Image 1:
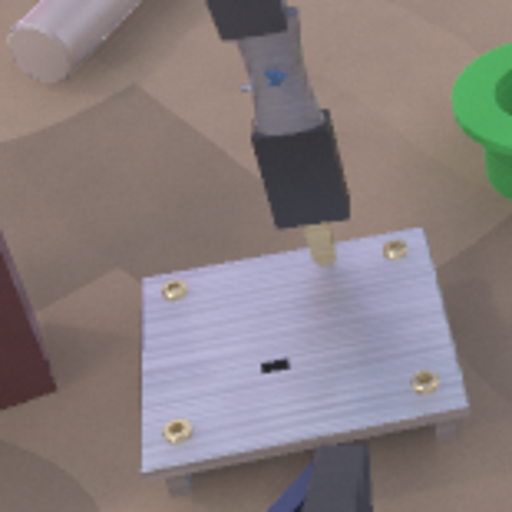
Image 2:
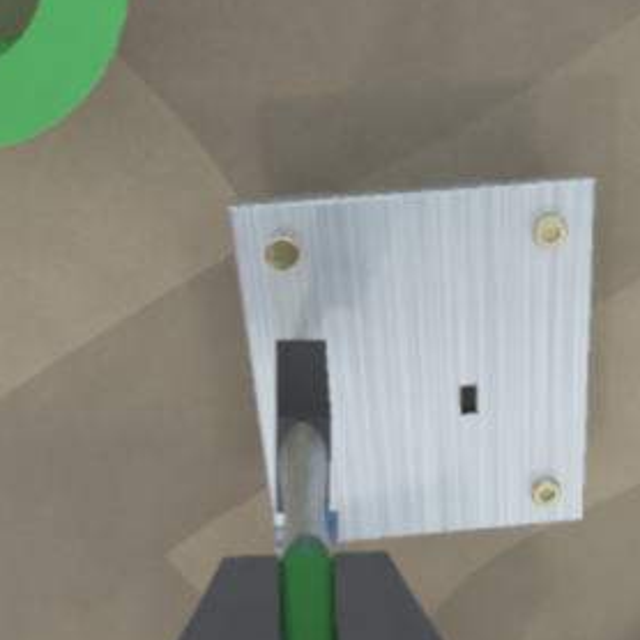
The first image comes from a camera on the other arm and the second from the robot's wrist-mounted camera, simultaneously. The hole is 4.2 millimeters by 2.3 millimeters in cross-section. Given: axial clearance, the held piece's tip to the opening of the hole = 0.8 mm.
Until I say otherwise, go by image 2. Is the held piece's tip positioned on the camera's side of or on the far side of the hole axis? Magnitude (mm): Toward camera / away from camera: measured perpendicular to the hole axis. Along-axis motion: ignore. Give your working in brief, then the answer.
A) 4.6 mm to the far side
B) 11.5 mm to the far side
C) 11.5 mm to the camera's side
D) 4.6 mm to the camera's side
Image 2: tip at x=299, y=343, hole at x=468, y=399
Image 1: tip at x=326, y=263, hole at x=275, y=366
Let g be the gap along the axis, d the offset away from image 2's camera, and s the offset to the right in image 2
s ≈ -19.4 mm
In image 2 it looks -12.2 mm out along the axis: 0.47 g + 0.87 d + 0.13 s = -12.2
In image 1 it looks 13.8 mm out along the axis: 0.73 g + 0.01 d - 0.69 s = 13.8
Solving: g = 0.7 mm, d = -11.5 mm
Final answer: C
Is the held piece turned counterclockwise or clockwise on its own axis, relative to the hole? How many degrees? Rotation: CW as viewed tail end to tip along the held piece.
6 deg clockwise
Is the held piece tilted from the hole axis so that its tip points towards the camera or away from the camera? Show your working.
Tip at x=299, y=343
50 mm back along its center line: x=307, y=608
If it were straight, that would be at x=303, y=590
The difference has a component of 18.9 px away from the camera
At about 9.71 px/mm, that's 18.9 / 9.71 = 1.9 mm
Its tail end leans asin(1.9 / 50) = 2° that way, so its tip points towards the camera
Final answer: Towards
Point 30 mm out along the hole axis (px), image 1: x=235, y=209
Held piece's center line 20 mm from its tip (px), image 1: x=301, y=165
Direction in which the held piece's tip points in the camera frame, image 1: [0.10, 0.76, 0.64]
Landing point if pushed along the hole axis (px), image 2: x=299, y=341
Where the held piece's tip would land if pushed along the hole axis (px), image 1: x=327, y=267
